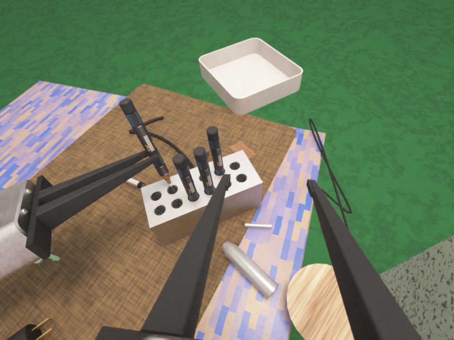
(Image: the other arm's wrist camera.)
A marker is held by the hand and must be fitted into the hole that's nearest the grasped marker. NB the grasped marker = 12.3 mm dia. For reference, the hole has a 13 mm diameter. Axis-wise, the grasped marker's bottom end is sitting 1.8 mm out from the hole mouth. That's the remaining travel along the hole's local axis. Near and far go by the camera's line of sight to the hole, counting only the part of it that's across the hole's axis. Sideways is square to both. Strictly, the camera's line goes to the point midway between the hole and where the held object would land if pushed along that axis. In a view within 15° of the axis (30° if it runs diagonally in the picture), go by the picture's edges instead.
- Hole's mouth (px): (172, 189)
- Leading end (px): (171, 186)
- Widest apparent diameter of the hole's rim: 10 px
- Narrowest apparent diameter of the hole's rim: 8 px
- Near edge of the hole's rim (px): (174, 193)
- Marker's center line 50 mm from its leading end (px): (154, 155)
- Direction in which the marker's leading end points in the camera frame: [0.23, 0.74, 0.63]
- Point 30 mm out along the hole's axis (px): (165, 176)
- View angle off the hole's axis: 36°
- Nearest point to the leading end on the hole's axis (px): (172, 188)
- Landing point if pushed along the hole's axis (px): (171, 187)
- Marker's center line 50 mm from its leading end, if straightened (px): (159, 162)
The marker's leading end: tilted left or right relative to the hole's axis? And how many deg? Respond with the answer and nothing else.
Right, 1°
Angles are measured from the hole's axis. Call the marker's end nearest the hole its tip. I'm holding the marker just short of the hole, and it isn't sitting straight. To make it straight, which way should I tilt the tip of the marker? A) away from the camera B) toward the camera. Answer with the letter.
A
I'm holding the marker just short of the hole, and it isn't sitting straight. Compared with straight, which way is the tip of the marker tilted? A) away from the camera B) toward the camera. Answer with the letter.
B
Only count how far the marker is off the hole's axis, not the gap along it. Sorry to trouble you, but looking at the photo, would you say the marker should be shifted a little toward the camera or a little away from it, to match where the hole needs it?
toward
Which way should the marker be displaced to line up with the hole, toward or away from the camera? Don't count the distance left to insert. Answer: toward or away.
toward
